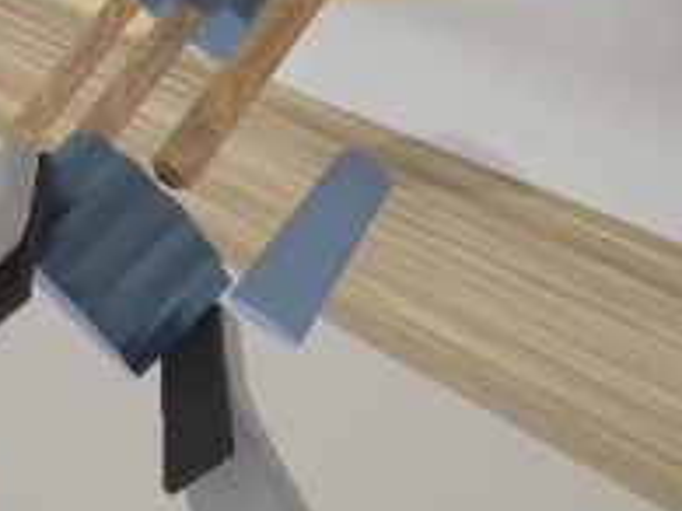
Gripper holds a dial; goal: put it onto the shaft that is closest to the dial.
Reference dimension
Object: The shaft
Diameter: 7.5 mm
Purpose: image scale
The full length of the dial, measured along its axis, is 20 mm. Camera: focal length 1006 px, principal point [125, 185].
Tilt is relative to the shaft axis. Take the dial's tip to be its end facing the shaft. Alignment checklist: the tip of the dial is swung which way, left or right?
right

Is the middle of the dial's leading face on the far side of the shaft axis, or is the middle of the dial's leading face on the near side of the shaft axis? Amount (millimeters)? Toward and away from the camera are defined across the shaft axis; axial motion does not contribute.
Hard to tell from this view: probably between 1.0 mm to the near side and 11.0 mm to the far side. A closer look or another angle would help.

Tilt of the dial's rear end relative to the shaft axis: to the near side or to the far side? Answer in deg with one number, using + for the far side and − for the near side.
0

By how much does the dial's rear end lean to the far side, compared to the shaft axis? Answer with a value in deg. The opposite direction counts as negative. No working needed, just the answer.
0
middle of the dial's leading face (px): [153, 208]
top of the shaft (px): [165, 182]
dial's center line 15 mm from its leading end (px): [83, 275]
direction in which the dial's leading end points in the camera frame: [0.71, -0.68, 0.18]
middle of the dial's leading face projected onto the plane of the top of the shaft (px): [169, 186]
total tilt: 10 degrees
